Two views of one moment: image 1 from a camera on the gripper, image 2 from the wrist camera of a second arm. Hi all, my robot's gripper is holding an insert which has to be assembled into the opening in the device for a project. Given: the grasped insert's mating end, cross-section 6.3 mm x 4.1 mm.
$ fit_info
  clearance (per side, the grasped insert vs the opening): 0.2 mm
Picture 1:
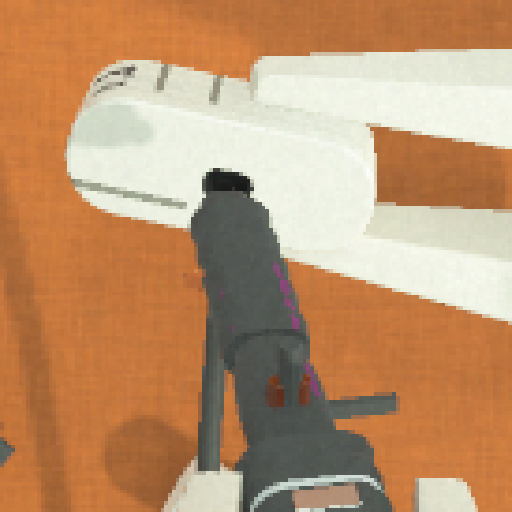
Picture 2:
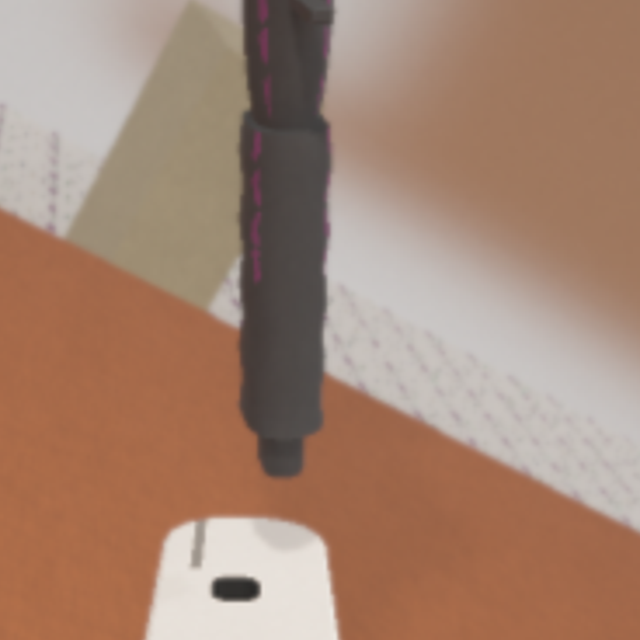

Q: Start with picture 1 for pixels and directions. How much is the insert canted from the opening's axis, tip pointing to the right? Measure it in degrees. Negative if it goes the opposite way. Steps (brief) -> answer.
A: Tip at (224, 203)
50 mm back along its center line: (293, 441)
If it were straight, that would be at (184, 420)
The difference has a component of 111.1 px to the right
At about 9.71 px/mm, that's 111.1 / 9.71 = 11.4 mm
Its rear end leans asin(11.4 / 50) = 13° that way, so its tip points to the left
Answer: -13
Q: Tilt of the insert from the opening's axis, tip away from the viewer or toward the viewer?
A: Toward
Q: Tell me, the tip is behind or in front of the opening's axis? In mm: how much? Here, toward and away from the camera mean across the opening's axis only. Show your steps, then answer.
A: Picture 1: tip at (224, 203), opening at (227, 186)
Picture 2: tip at (279, 463), opening at (235, 588)
Let g be the gap along the axis, d the offset away from picture 1's camera, and s the offset to the right in picture 1
s ≈ 0.0 mm
In picture 1 it looks 2.2 mm out along the axis: 0.44 g + 0.9 d = 2.2
In picture 2 it looks 12.6 mm out along the axis: 0.93 g - 0.01 d - 0.37 s = 12.6
Solving: g = 13.5 mm, d = -4.2 mm
Answer: 4.2 mm in front
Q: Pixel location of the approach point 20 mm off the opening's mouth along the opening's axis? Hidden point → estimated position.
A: (215, 253)
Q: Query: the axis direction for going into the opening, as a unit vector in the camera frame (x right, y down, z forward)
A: [0.02, -0.49, 0.87]
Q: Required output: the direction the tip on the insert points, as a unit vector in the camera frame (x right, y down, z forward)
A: [-0.20, -0.54, 0.82]
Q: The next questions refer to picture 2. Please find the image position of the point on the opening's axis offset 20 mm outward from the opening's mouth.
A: (239, 399)
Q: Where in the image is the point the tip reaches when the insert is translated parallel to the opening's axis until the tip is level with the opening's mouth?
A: (275, 589)
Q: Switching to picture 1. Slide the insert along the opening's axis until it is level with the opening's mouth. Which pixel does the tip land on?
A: (231, 160)
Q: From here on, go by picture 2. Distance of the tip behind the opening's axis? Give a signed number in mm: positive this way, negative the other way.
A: +0.2
